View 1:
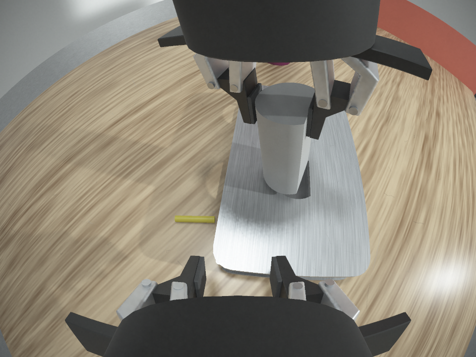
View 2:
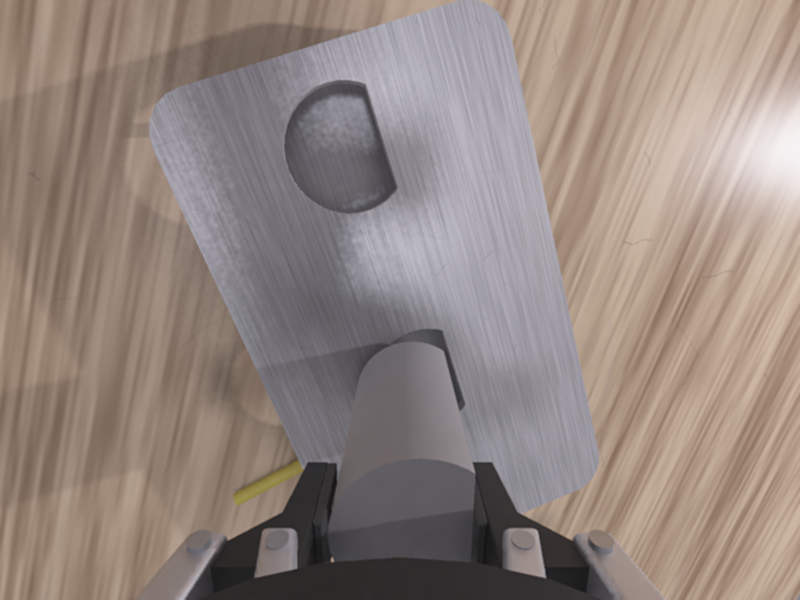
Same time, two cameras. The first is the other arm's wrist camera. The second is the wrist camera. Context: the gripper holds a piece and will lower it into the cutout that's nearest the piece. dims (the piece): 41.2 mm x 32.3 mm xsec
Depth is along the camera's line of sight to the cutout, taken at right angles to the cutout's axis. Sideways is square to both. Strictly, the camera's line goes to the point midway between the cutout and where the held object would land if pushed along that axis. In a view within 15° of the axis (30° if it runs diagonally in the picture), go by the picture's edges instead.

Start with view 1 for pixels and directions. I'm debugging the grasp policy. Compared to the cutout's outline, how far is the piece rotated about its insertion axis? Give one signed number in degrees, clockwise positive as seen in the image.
18°

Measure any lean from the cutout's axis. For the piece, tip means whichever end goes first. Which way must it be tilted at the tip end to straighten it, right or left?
left

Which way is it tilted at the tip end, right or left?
right

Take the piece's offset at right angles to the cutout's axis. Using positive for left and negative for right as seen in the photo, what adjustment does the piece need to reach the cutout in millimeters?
-7 mm

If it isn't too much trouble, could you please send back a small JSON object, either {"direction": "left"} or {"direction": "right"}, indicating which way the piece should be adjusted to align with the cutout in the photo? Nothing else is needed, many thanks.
{"direction": "right"}

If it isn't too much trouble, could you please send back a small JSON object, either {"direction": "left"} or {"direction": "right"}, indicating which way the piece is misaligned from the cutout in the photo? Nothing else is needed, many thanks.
{"direction": "left"}
